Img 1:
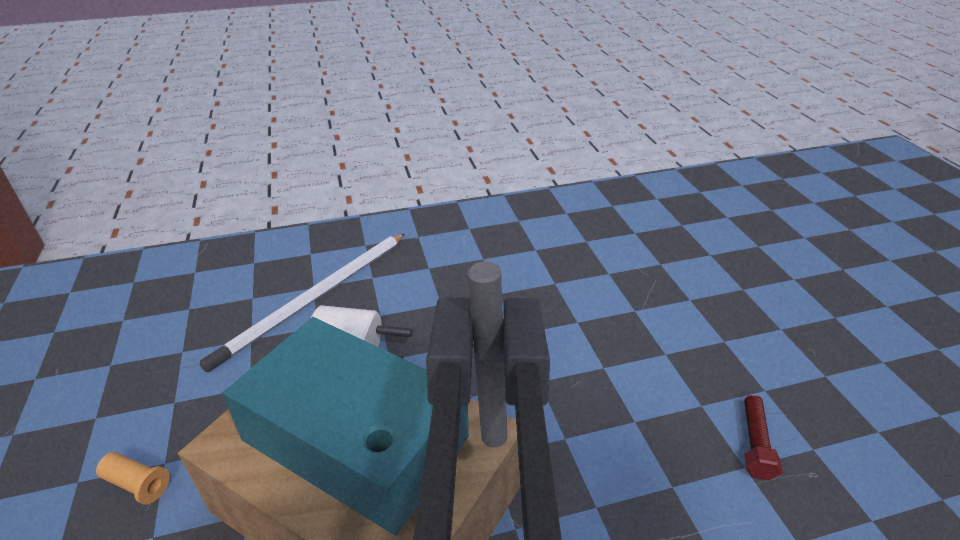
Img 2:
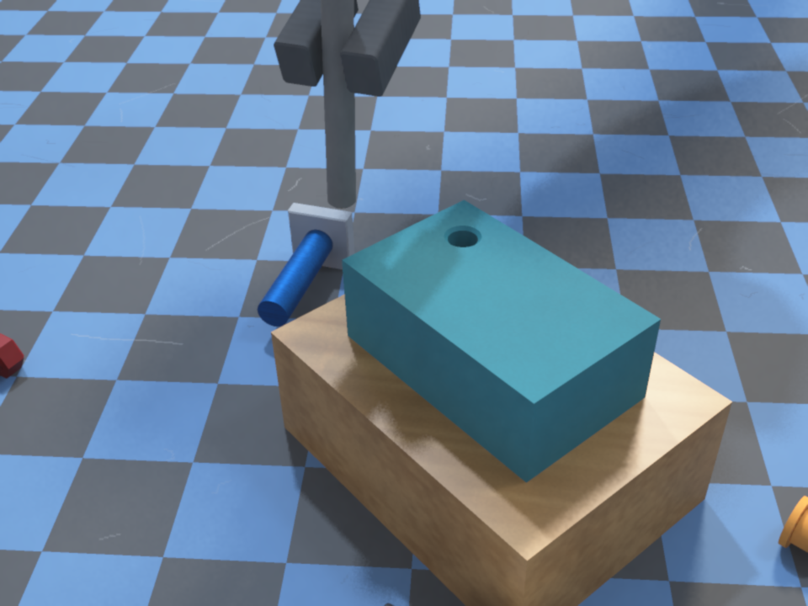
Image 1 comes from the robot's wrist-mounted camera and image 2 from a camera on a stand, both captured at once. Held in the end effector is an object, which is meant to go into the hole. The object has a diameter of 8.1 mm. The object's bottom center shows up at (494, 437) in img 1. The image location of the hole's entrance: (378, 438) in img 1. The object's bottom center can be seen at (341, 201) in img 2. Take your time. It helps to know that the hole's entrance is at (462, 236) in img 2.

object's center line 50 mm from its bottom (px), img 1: (487, 318)
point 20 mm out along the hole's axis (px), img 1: (371, 397)
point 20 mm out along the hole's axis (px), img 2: (464, 173)
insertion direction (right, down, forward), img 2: [0.02, 0.77, 0.63]
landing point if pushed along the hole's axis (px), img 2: (342, 210)
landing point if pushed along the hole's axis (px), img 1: (494, 443)
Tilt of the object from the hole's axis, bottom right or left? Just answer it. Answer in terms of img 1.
right
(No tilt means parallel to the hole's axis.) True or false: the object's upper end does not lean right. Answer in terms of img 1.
true
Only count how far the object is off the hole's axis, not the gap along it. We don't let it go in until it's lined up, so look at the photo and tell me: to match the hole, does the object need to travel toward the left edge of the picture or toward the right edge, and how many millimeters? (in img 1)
Toward the left edge, 35.6 mm
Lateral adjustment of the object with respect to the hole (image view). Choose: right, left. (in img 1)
Left
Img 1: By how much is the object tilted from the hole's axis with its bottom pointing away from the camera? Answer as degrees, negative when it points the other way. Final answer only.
-1
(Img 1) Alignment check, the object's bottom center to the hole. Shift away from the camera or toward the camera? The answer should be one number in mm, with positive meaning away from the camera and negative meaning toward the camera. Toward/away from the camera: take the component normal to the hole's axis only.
6.4
